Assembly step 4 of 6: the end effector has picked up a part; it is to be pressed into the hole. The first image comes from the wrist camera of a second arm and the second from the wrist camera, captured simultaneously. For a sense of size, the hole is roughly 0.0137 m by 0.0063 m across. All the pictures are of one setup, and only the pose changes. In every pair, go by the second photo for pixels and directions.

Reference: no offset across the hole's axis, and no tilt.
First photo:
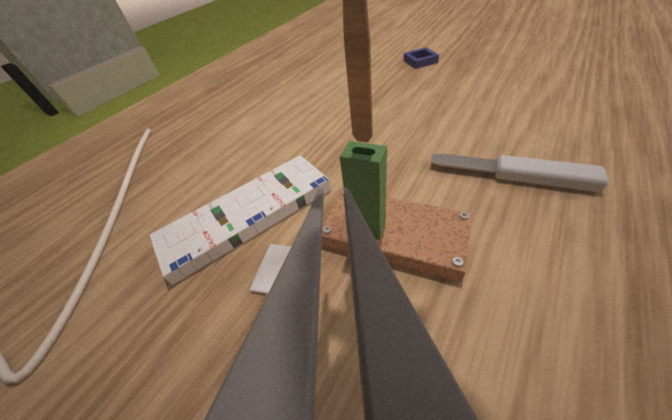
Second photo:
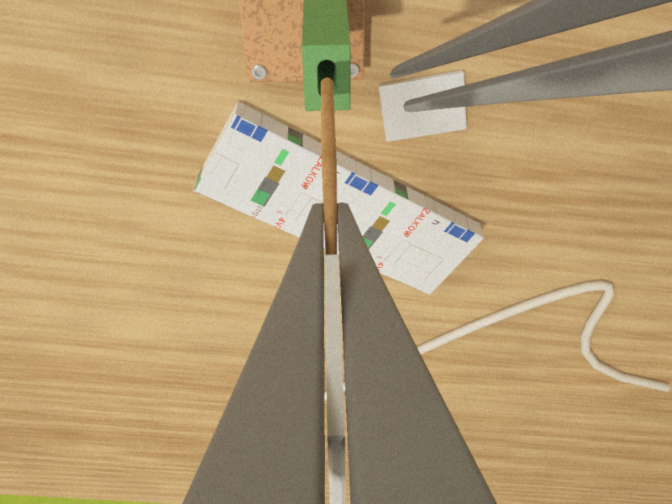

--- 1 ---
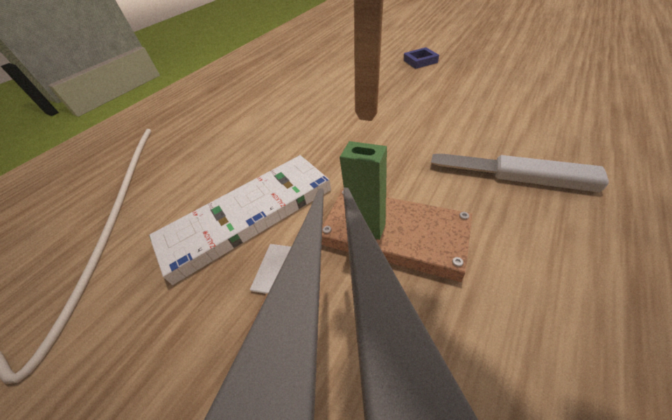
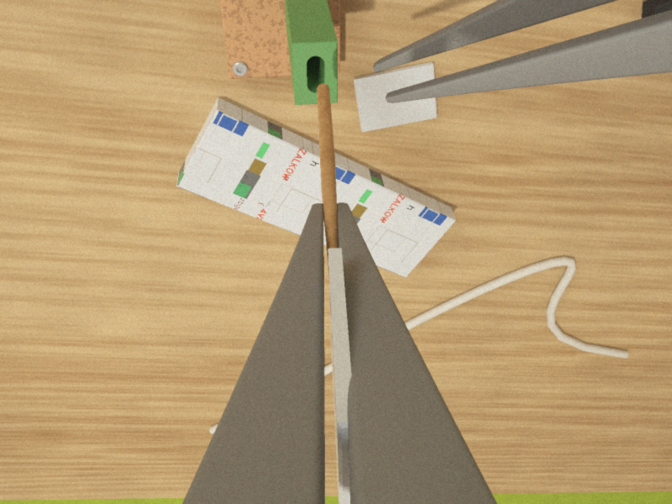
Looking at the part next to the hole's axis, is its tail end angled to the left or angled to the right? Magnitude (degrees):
left, 3 degrees

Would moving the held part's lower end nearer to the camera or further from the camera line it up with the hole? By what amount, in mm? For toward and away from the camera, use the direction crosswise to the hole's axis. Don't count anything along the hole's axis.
further, 2.5 mm

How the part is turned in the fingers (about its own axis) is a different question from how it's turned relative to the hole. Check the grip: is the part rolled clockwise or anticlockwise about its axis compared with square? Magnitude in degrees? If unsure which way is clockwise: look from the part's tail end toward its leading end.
0 degrees

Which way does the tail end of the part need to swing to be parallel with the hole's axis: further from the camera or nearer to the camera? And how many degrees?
further, 3 degrees

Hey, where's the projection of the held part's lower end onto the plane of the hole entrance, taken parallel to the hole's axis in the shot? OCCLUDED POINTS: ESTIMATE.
(318, 67)

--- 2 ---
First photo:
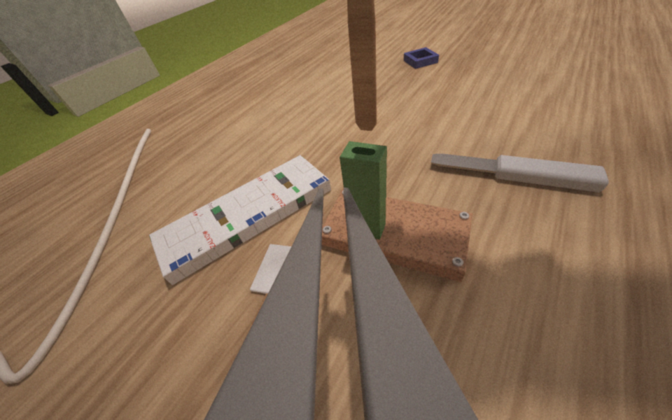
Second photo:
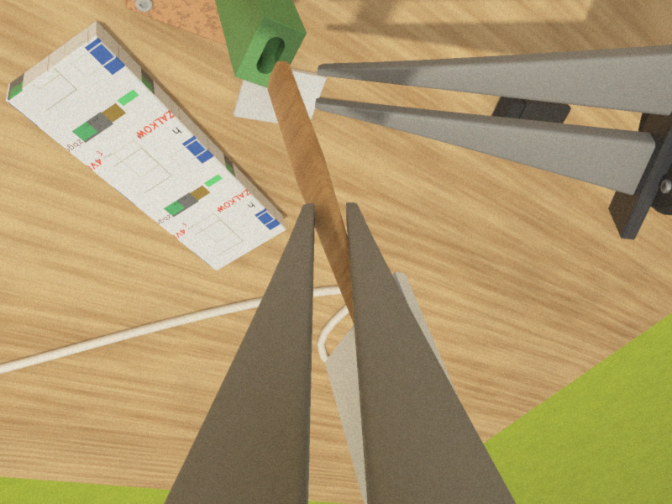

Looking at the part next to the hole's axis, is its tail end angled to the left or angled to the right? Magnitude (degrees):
0 degrees

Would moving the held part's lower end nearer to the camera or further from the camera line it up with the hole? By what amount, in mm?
further, 2.3 mm

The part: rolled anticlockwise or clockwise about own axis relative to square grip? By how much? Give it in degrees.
clockwise, 29 degrees

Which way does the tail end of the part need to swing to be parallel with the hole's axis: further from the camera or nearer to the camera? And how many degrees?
0 degrees

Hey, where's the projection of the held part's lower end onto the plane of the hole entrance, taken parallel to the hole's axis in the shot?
(268, 49)

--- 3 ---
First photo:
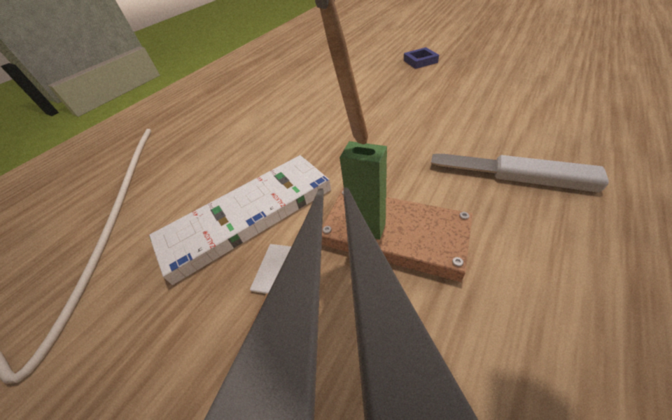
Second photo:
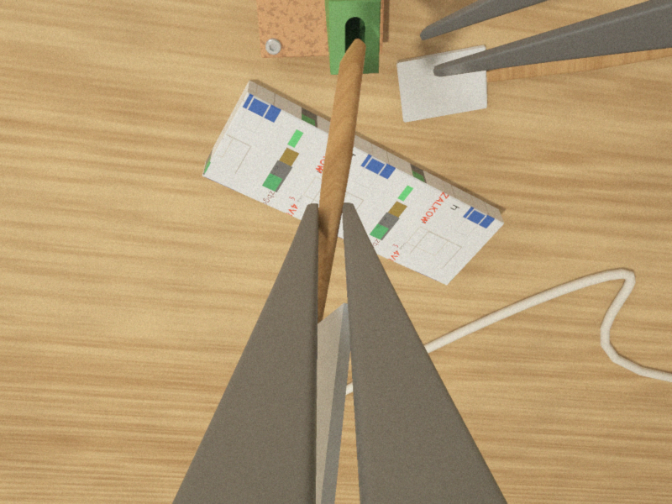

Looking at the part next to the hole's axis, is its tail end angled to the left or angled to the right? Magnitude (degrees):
left, 11 degrees

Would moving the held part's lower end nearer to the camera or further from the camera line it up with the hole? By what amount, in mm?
nearer, 0.5 mm

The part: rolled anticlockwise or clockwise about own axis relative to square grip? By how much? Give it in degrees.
clockwise, 31 degrees

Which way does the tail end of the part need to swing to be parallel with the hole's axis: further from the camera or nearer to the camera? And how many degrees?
nearer, 13 degrees

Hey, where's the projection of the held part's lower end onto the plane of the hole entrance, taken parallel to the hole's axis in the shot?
(352, 41)

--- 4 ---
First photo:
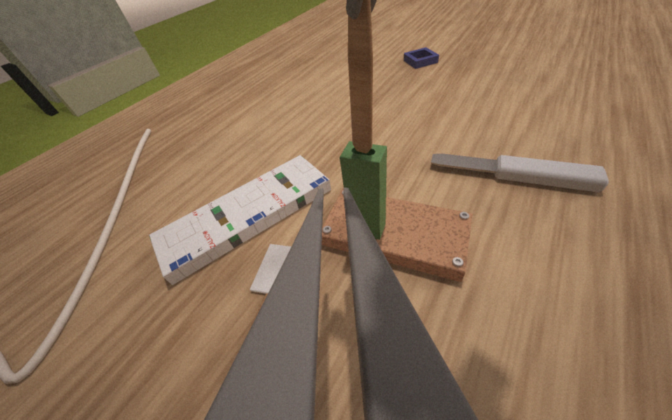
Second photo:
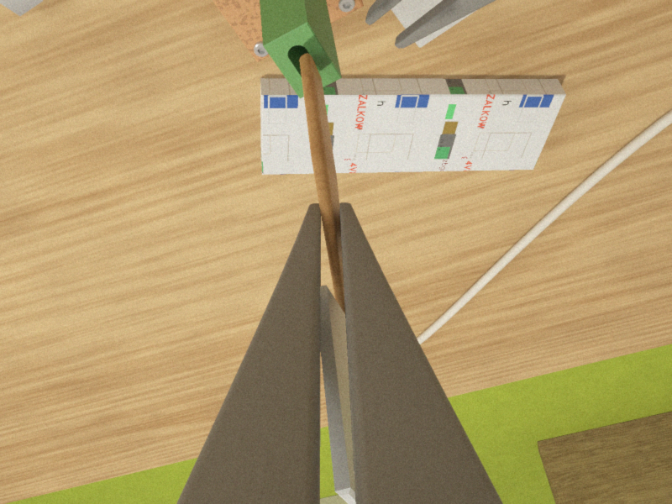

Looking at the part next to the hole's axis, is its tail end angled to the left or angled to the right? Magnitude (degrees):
0 degrees

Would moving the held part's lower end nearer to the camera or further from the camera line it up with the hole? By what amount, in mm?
further, 0.9 mm

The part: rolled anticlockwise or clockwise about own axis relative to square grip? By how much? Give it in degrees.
anticlockwise, 19 degrees

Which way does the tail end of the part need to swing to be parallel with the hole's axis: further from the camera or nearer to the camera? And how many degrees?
further, 2 degrees

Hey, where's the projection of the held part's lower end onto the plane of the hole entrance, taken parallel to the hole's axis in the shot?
(309, 59)
